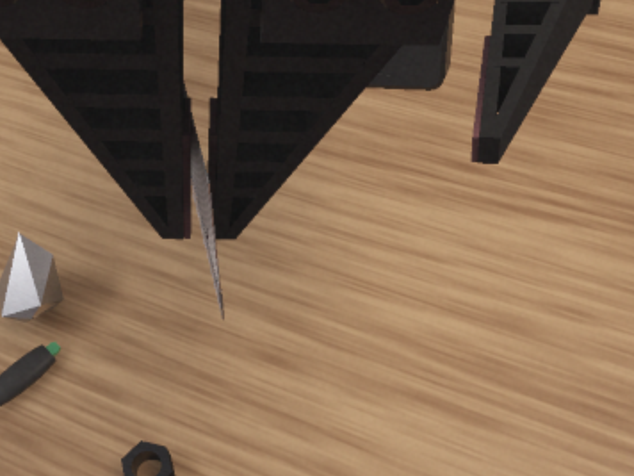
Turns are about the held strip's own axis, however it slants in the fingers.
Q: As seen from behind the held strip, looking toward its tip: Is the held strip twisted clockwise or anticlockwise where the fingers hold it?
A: Anticlockwise
